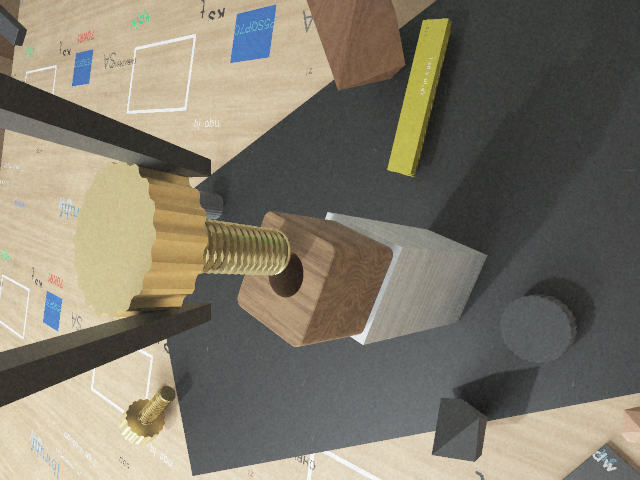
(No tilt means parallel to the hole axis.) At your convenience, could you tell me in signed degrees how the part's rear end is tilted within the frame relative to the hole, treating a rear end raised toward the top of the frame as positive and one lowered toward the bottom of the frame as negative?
+2°

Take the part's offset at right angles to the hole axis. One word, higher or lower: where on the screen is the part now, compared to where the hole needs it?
higher
